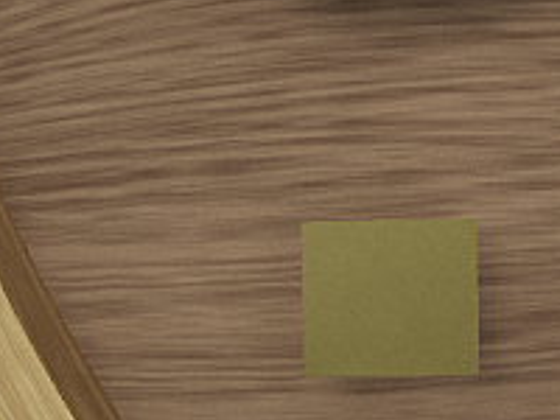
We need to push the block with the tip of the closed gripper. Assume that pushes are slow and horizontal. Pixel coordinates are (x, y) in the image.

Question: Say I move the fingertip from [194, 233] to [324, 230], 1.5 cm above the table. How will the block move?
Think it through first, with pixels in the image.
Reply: In the image, it goes mostly right.
The center of mass is at [390, 294].
The push's line passes above the center of mass.
Pushing right, above the center of mass, turns it clockwise.
Answer: It slides, and turns clockwise by about 10° (seen from above).
